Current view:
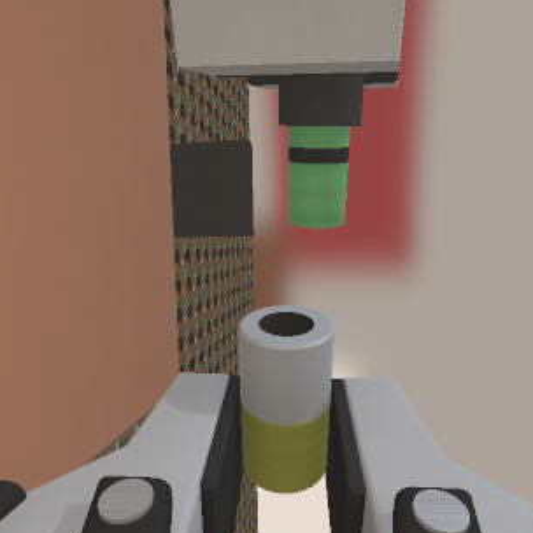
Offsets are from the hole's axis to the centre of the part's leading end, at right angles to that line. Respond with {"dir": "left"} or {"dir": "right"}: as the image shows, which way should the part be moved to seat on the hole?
{"dir": "left"}
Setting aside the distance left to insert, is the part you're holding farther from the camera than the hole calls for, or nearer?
Nearer
